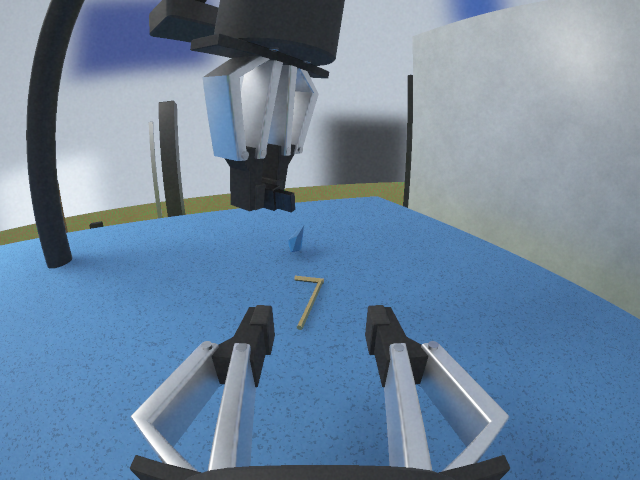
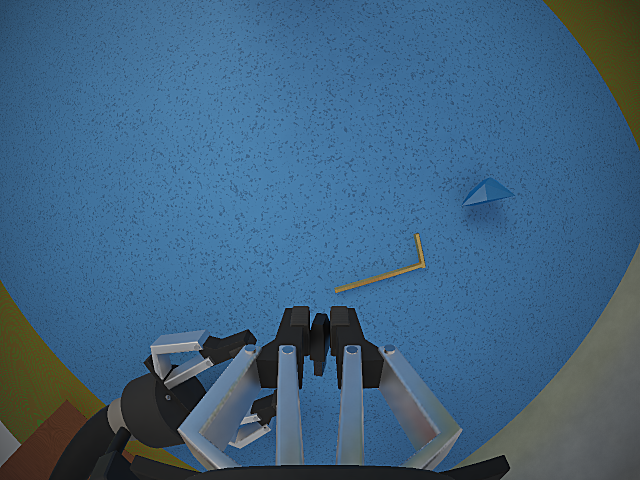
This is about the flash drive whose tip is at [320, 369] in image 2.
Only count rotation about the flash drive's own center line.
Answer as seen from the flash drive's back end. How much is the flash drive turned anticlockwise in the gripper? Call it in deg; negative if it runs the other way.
-12.6
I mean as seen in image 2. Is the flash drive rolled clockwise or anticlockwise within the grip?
Clockwise
